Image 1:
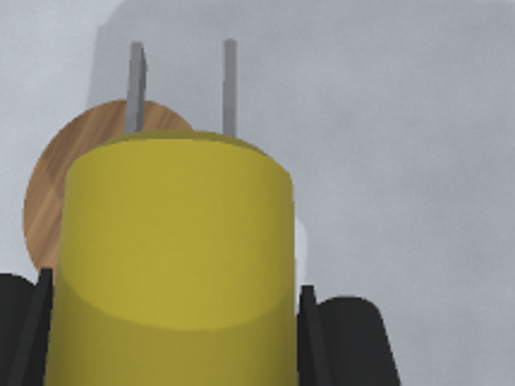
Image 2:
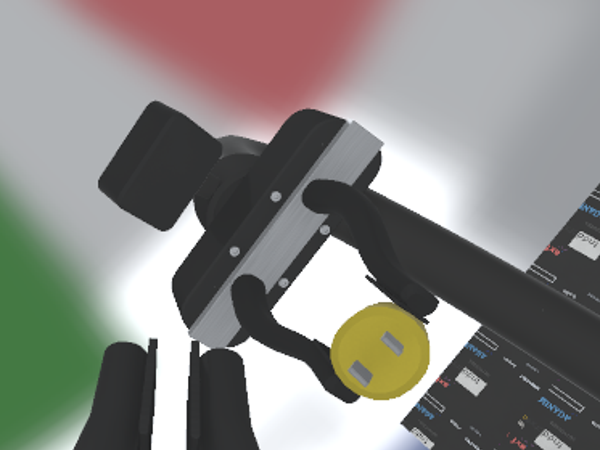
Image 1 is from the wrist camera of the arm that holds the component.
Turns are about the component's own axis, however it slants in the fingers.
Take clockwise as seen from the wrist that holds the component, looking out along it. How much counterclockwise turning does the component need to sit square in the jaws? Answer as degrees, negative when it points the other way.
-6
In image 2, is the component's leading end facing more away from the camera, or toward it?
toward
